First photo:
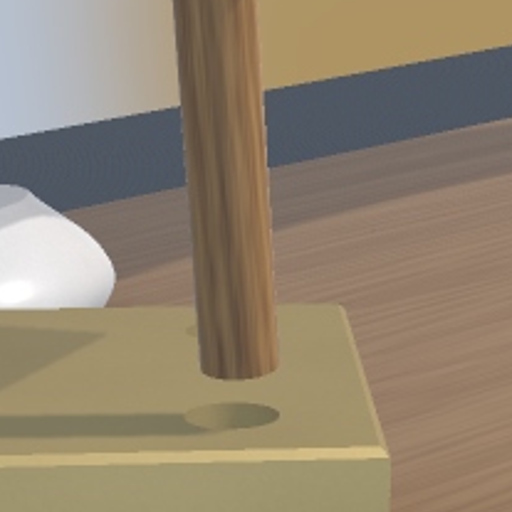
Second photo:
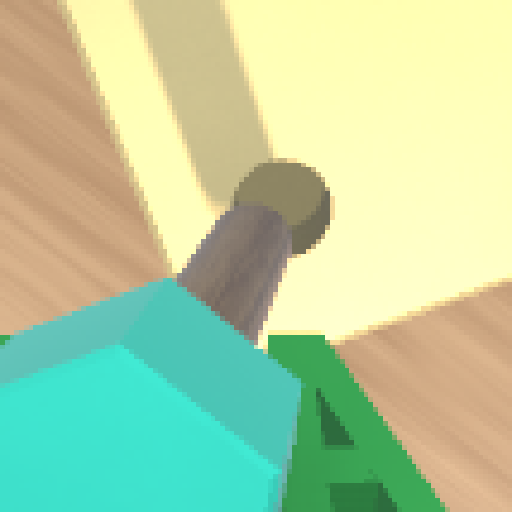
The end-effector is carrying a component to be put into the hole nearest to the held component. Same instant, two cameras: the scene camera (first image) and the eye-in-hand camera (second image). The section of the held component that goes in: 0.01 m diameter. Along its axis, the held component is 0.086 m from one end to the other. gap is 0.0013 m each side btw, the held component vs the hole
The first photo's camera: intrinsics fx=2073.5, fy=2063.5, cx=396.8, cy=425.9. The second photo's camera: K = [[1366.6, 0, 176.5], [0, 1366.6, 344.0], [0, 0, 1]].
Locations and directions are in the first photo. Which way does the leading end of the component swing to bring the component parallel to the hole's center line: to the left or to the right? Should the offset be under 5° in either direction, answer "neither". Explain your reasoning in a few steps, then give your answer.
Leading end at (239,365)
30 mm back along its center line: (224,135)
If it were straight, that would be at (235,130)
The difference has a component of 11.5 px to the left
At about 8.24 px/mm, that's 11.5 / 8.24 = 1.4 mm
Its tail end leans asin(1.4 / 30) = 3° that way, so its leading end points to the right
Final answer: neither
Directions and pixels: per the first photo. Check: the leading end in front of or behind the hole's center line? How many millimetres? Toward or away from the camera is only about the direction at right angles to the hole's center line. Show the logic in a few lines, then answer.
Leading end at (239,365), hole at (231,415)
Gap along the axis ≈ 7.9 mm
Pushed straight in, it lands at (241,425)
Its miss has a component of 10.1 px toward the viewer
Scale that way ≈ 2.16 px/mm
Offset = 10.1 / 2.16 = 4.7 mm
Final answer: In front, 4.7 mm
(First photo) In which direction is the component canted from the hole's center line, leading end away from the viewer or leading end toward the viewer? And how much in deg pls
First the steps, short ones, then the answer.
Leading end at (239,365)
30 mm back along its center line: (224,135)
If it were straight, that would be at (235,130)
The difference has a component of 3.8 px toward the viewer
At about 1.2 px/mm, that's 3.8 / 1.2 = 3.2 mm
Its tail end leans asin(3.2 / 30) = 6° that way, so its leading end points away from the viewer
Final answer: Away, 6°
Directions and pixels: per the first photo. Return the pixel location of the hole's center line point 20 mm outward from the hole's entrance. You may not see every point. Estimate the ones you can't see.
(228,265)
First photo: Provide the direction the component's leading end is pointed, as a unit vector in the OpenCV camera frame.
[0.03, 0.92, 0.39]
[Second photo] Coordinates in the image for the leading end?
(251,244)
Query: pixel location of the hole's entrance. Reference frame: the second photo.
(282,209)
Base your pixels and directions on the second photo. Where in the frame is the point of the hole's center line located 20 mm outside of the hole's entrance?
(287,243)
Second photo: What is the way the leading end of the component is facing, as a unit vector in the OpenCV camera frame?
[0.16, -0.27, 0.95]
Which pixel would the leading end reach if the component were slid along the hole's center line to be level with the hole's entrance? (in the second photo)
(250,230)
